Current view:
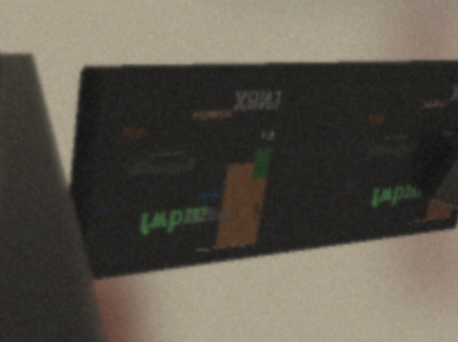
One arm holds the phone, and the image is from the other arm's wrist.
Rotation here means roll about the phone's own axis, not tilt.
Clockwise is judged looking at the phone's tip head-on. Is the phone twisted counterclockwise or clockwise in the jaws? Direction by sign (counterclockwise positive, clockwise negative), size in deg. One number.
15.4
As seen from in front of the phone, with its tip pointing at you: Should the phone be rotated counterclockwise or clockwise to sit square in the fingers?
clockwise
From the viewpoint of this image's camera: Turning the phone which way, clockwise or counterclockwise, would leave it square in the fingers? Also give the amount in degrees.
clockwise, 15.4°
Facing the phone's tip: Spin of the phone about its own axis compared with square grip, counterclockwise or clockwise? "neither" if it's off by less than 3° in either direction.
counterclockwise
